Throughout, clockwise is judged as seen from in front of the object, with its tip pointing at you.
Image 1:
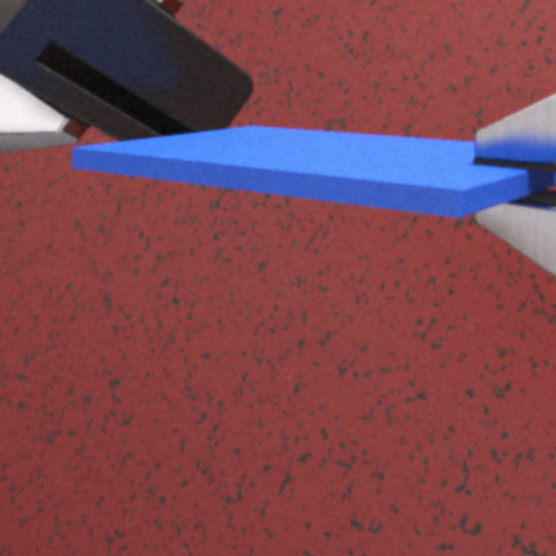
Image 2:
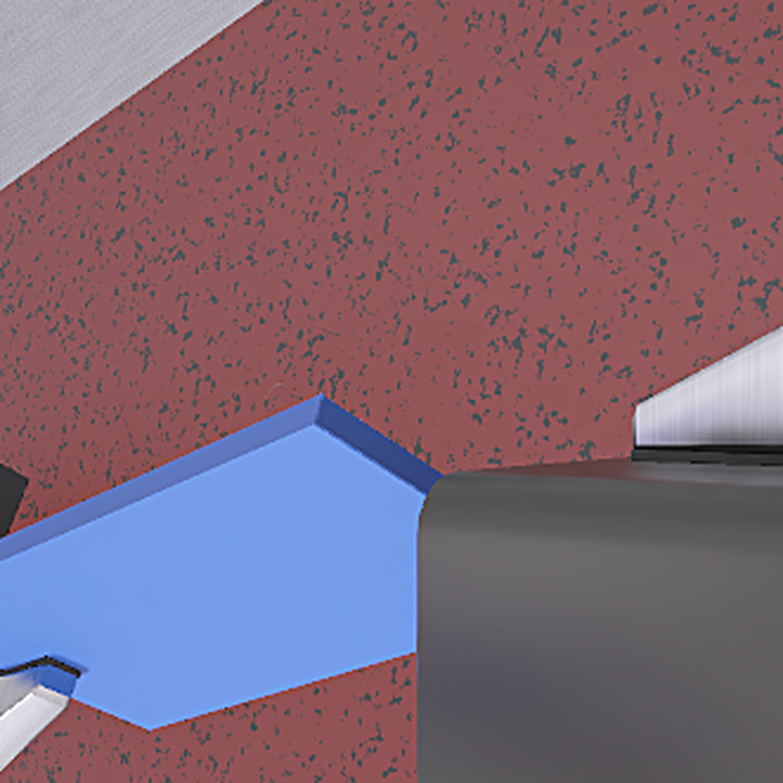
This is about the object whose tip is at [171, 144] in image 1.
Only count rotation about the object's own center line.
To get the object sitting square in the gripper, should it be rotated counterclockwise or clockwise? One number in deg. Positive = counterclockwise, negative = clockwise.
0
